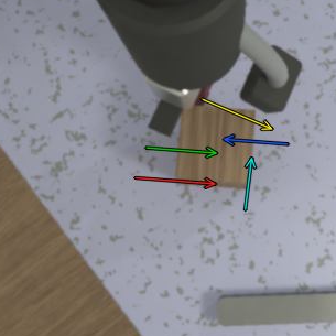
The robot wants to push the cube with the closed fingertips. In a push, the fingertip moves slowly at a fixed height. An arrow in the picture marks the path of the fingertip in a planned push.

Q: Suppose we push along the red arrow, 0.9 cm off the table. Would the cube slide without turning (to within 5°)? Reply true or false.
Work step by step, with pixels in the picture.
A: The push goes from [135, 177] to [214, 183].
In the picture, it goes mostly right.
The center of mass is at [217, 150]. Projected to the push's height, it's at [218, 154].
The push's line passes below the center of mass.
Pushing right, below the center of mass, turns it counterclockwise.
Answer: false
